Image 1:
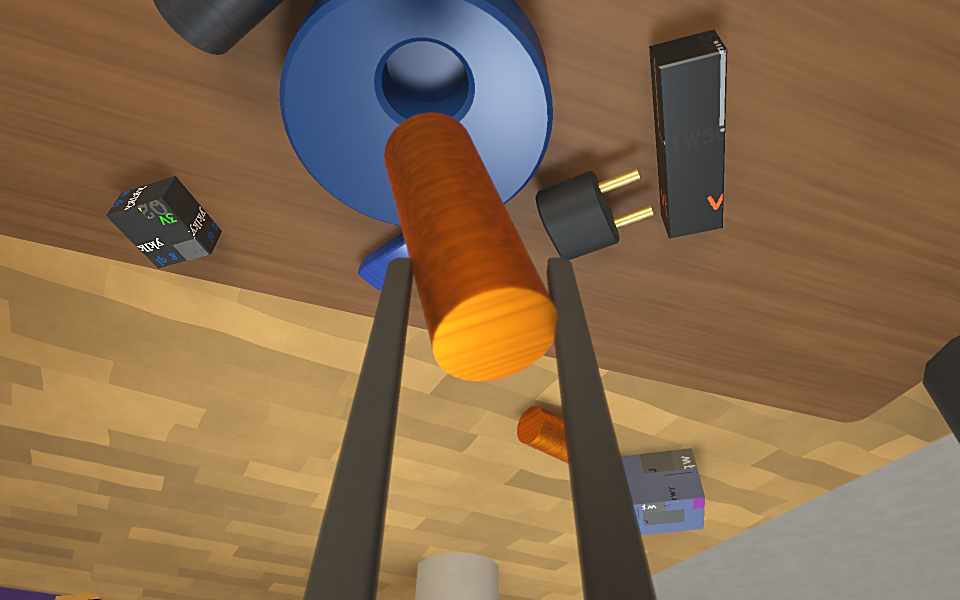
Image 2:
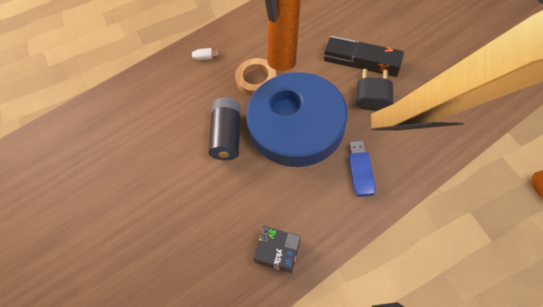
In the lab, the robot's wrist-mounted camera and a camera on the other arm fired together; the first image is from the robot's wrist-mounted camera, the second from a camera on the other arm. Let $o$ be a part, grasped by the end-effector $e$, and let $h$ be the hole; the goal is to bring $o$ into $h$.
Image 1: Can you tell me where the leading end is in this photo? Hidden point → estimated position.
[429, 155]
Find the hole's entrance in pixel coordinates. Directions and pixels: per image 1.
[424, 88]
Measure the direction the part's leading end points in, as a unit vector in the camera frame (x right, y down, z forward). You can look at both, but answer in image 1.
[-0.24, -0.66, 0.71]
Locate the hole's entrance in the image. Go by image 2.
[285, 101]
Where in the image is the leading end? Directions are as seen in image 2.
[281, 62]
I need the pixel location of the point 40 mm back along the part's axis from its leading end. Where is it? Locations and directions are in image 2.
[283, 15]
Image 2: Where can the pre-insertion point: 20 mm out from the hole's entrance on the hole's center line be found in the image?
[284, 87]
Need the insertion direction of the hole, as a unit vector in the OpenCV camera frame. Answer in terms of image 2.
[0.06, 0.46, 0.88]
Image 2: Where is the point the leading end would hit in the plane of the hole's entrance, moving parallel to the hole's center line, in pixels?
[284, 95]
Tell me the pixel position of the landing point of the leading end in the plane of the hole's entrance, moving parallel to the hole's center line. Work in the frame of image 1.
[437, 73]
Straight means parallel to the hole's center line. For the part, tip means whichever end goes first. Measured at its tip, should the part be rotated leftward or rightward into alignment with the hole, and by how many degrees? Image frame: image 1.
Rightward, 13°
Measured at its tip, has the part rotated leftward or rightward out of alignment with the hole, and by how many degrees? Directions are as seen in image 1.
Leftward, 13°
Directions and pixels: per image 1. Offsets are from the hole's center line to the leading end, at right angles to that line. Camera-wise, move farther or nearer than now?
Farther
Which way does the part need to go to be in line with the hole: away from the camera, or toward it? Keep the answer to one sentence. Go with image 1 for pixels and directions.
It needs to go away from the camera.
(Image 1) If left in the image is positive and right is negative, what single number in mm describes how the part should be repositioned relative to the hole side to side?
+3 mm
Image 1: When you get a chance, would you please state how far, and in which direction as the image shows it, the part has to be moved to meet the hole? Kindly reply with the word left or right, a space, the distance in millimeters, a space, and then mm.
left 3 mm
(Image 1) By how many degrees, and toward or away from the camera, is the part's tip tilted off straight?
6 degrees, away from the camera.
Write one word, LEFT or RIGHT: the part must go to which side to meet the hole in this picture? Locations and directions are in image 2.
RIGHT
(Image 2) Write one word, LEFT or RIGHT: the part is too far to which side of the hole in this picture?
LEFT
